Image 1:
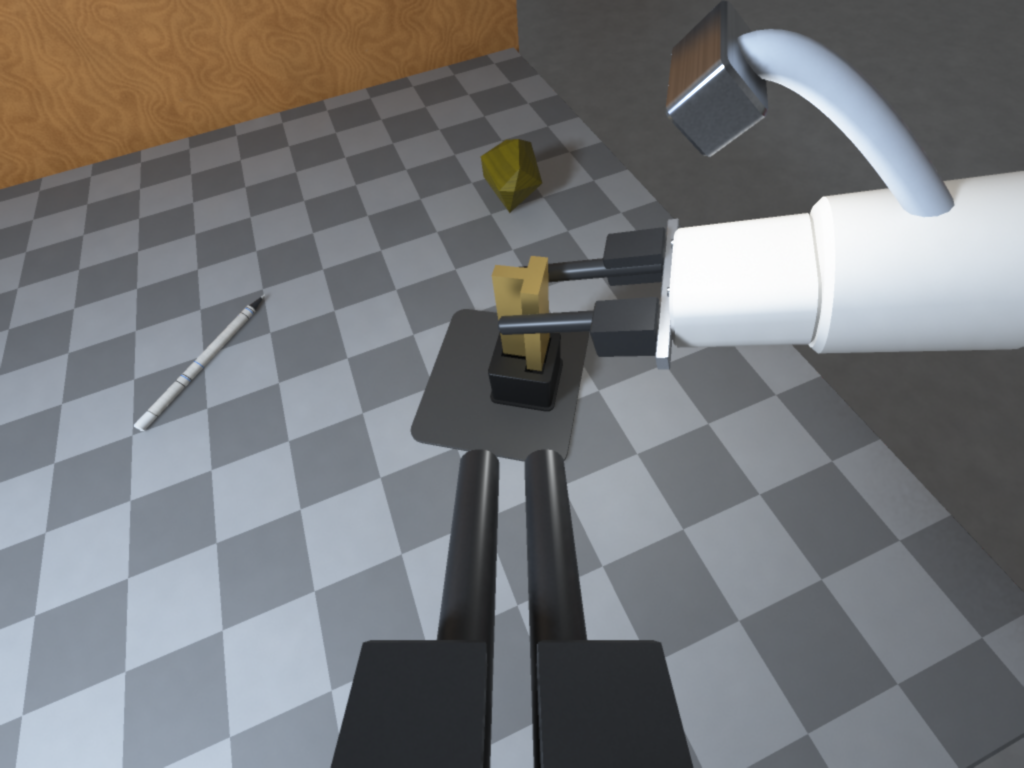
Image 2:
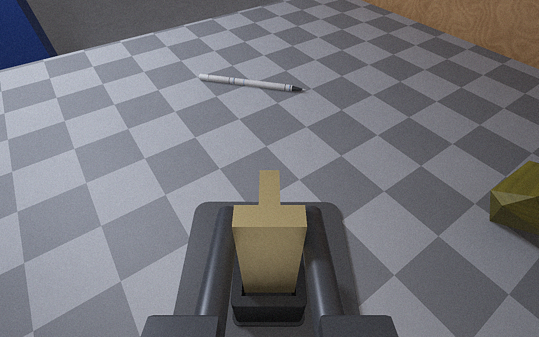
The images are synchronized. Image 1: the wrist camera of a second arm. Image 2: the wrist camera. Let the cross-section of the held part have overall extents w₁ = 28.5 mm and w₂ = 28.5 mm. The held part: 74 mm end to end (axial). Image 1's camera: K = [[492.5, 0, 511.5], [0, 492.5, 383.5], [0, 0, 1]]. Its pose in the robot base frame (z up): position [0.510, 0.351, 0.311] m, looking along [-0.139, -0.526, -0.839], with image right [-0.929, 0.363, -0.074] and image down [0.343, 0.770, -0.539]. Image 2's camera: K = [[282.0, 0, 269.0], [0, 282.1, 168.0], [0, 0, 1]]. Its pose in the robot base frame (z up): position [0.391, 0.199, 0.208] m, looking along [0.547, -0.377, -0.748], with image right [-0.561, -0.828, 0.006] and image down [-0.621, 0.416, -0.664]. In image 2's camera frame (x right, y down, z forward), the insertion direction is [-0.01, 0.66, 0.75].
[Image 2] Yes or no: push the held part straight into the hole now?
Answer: Yes. It's lined up and straight, so push it straight in.
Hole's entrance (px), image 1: (524, 352)
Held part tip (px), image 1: (525, 350)
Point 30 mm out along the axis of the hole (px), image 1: (522, 324)
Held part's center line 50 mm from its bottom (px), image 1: (520, 301)
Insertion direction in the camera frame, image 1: [0.07, 0.54, 0.84]
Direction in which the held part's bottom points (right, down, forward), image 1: [0.08, 0.53, 0.84]
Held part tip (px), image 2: (269, 268)
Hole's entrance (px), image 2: (268, 268)
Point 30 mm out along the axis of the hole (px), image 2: (269, 246)
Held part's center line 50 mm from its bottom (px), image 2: (269, 225)
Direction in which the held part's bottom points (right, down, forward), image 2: [0.00, 0.66, 0.75]
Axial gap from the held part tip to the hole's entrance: 1.6 mm
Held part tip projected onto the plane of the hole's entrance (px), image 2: (269, 269)
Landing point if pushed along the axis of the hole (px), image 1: (525, 352)
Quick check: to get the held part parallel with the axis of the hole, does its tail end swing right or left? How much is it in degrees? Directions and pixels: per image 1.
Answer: Right, 0.1 degrees
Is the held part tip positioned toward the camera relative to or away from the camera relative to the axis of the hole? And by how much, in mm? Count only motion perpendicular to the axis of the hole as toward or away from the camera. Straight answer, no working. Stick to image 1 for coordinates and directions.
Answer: Away, 0.3 mm
